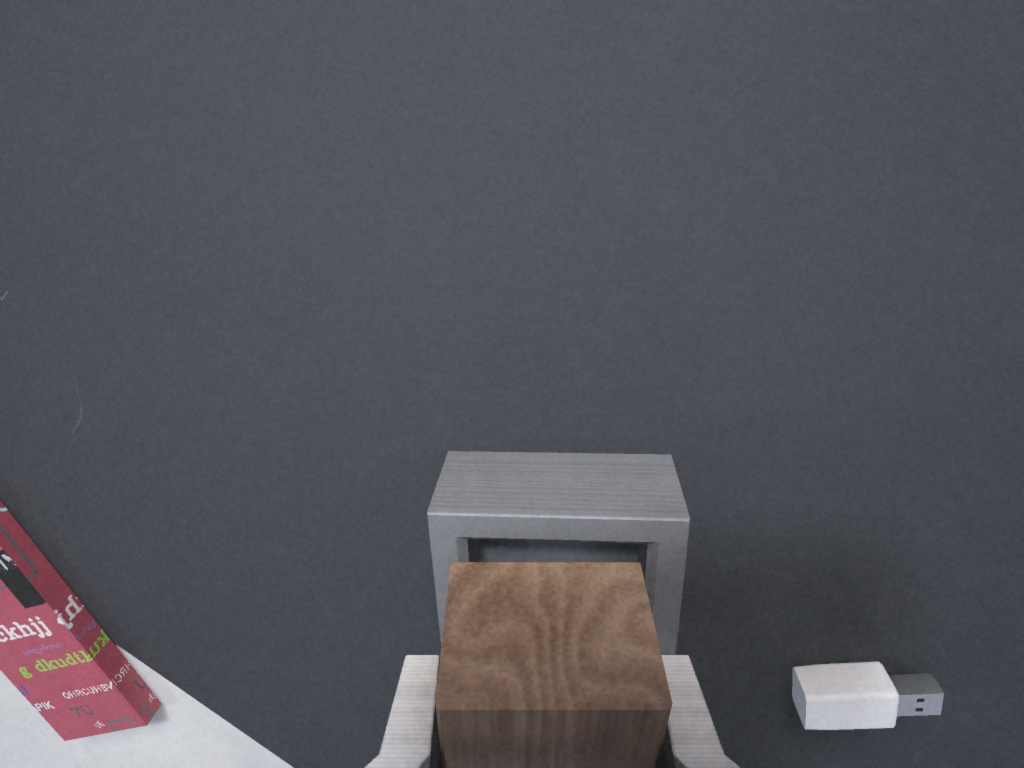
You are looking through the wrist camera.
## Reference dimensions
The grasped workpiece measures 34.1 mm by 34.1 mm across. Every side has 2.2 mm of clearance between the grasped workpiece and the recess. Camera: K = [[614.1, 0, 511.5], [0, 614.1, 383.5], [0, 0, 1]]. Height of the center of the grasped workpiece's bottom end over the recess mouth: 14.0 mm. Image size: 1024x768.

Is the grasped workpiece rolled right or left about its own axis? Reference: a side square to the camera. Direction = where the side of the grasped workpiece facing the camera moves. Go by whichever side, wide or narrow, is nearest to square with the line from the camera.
right

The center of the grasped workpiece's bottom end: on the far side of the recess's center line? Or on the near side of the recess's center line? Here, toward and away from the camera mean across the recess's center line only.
near side

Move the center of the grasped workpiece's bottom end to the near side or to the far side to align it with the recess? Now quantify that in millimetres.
13 mm to the far side

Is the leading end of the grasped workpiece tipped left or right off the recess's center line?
left

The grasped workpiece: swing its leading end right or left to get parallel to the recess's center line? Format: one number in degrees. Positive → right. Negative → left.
5

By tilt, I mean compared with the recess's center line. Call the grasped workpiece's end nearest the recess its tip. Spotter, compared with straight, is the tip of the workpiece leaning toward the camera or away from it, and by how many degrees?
Toward the camera, 8°

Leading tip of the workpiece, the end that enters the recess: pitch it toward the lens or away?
Away

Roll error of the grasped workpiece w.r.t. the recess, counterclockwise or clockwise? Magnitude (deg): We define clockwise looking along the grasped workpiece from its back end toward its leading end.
2 degrees clockwise

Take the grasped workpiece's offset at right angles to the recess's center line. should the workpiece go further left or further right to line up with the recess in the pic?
further right

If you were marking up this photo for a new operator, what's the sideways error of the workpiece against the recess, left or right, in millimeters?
Left, 3 mm
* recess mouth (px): [556, 616]
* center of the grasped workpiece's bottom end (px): [542, 620]
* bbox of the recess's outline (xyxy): [465, 544, 648, 681]
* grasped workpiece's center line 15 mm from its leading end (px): [546, 694]
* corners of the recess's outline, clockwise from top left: [465, 544], [648, 549], [638, 681], [475, 673]
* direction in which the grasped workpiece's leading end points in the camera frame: [0.00, -0.53, 0.85]
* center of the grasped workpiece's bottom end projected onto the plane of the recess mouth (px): [545, 571]
